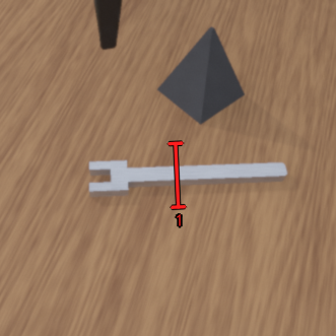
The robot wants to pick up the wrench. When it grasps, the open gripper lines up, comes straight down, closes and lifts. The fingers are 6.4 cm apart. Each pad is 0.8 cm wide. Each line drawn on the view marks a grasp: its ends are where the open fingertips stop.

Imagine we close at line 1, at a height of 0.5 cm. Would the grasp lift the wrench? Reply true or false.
true
